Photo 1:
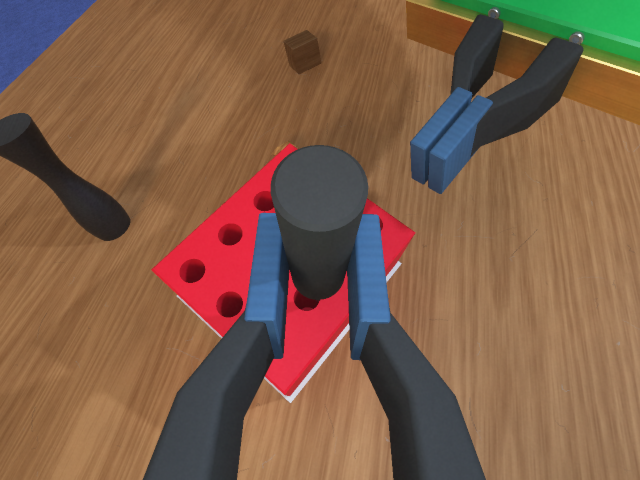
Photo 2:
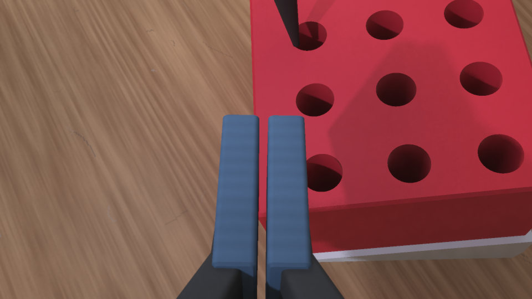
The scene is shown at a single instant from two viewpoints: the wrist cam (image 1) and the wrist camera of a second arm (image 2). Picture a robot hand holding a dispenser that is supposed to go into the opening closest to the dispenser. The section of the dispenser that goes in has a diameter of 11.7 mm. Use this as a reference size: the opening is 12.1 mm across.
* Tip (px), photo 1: (317, 299)
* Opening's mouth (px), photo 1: (306, 298)
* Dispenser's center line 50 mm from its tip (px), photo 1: (318, 269)
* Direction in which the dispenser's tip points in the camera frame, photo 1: [-0.01, 0.35, 0.94]
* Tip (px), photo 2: (296, 44)
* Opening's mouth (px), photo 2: (308, 35)
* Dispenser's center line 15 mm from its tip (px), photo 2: (289, 12)
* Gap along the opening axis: 0.2 mm
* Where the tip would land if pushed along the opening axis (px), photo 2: (296, 44)
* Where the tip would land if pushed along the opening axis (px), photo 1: (317, 299)
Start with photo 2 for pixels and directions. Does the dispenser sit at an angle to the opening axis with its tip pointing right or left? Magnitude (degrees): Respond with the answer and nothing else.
Right, 1 degree
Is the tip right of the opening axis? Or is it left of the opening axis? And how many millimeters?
Left, 4.6 mm
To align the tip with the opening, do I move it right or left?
Right
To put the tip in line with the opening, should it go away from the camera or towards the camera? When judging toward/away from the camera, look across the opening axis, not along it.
Away
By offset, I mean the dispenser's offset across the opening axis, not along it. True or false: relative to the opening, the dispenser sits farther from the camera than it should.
False
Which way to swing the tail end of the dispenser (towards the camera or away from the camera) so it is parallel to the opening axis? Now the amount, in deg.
Towards, 3 degrees
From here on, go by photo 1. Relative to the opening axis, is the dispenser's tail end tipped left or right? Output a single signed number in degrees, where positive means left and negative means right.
1
